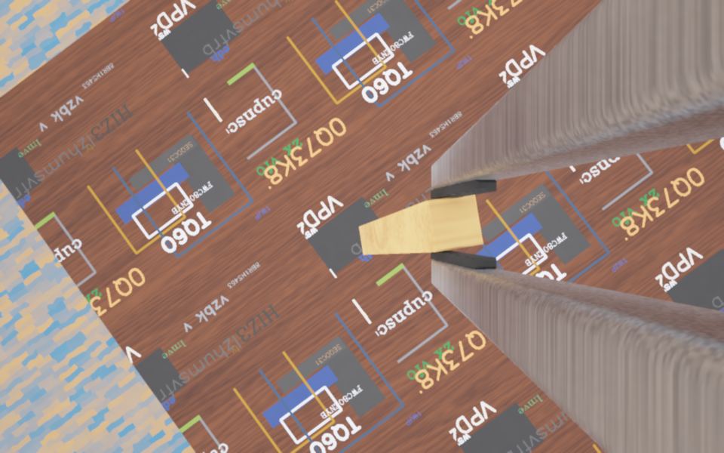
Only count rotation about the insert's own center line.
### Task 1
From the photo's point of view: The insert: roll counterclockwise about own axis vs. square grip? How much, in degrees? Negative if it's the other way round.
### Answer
+8

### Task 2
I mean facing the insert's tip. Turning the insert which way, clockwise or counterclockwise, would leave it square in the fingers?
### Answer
counterclockwise

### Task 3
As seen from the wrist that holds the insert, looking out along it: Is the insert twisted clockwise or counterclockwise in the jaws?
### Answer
counterclockwise

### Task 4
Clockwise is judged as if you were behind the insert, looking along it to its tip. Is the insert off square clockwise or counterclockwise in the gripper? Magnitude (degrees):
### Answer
counterclockwise, 8°
